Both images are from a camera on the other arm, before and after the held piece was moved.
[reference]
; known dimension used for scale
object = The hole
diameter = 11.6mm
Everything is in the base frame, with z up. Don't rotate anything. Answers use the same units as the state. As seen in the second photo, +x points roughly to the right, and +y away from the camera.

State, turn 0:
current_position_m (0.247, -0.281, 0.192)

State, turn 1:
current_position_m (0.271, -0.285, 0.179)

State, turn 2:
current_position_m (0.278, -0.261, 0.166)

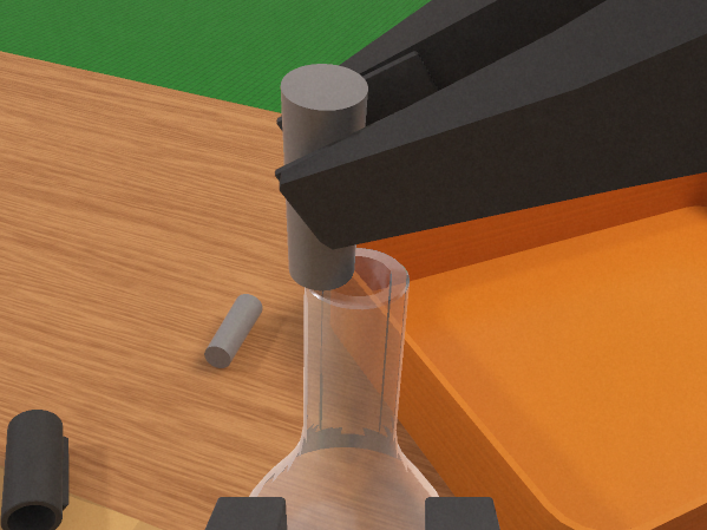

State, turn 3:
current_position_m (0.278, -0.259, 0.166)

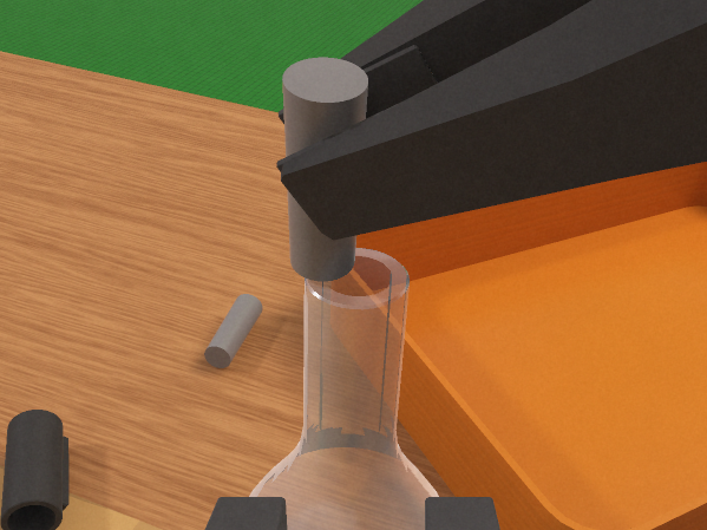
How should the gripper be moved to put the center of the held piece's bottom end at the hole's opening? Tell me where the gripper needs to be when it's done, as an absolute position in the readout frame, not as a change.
(0.284, -0.260, 0.164)
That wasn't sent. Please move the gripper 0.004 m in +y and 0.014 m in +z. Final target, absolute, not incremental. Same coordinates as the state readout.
(0.278, -0.255, 0.180)
